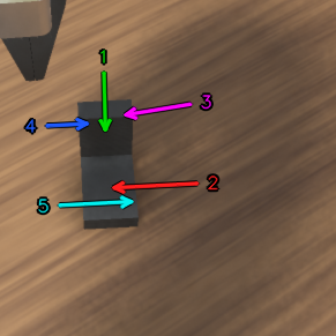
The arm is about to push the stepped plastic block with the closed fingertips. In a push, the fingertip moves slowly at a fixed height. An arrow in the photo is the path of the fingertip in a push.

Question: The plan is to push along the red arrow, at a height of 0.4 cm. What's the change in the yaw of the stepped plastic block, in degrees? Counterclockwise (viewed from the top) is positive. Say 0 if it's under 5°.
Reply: -30
